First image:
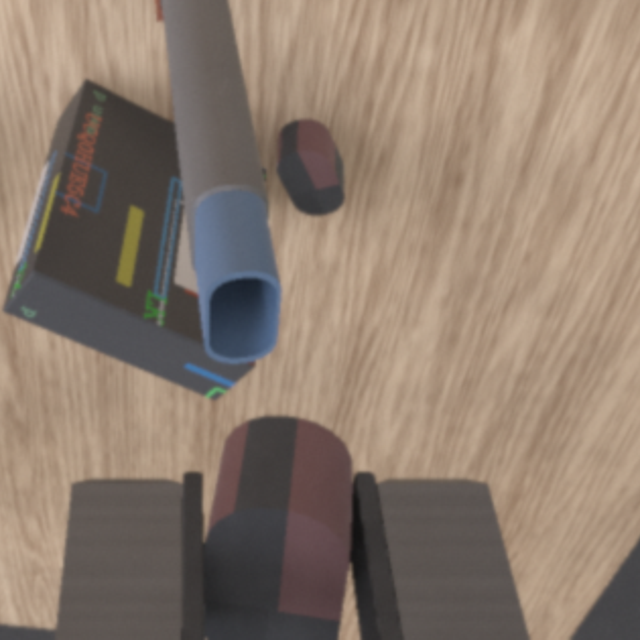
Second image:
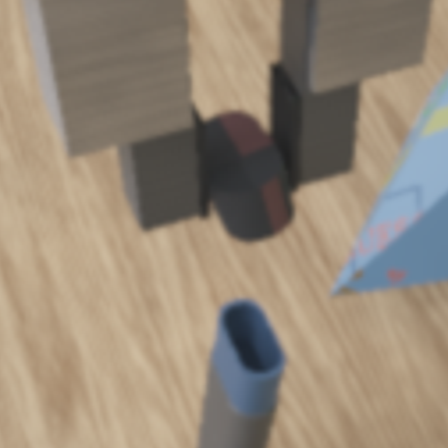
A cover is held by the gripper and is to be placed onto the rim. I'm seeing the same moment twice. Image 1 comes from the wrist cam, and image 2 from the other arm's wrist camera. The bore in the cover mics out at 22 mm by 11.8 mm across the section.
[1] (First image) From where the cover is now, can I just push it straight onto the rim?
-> Not yet. Tilt the cover's back end 12° right and 16° away from the camera, pivoting on its leading end. Shift the cover 1.6 mm left and 10.8 mm away from the camera. Then slide it straight on.

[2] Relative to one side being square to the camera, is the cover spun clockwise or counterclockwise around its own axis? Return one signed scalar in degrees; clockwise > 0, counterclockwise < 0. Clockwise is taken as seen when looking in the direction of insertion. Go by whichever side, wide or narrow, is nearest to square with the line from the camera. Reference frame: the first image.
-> -1

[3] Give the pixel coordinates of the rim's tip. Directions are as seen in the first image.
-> (242, 319)

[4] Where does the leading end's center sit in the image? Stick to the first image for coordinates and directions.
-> (283, 496)

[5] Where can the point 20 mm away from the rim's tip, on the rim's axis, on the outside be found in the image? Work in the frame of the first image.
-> (261, 442)

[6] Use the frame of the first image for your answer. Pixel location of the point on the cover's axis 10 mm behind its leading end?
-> (275, 570)

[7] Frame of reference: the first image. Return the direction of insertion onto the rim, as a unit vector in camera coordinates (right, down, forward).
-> [-0.09, -0.68, 0.73]

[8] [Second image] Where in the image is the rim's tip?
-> (251, 337)

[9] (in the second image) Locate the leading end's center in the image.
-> (249, 201)

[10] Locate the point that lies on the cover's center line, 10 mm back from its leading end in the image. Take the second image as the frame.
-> (238, 162)

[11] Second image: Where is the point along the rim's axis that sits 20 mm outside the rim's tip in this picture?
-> (262, 284)

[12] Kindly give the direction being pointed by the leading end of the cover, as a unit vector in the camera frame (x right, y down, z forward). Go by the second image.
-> [0.17, 0.62, 0.77]

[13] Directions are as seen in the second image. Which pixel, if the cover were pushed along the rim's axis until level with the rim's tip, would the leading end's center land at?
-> (234, 298)

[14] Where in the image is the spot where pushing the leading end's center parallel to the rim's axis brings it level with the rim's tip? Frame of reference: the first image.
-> (246, 269)
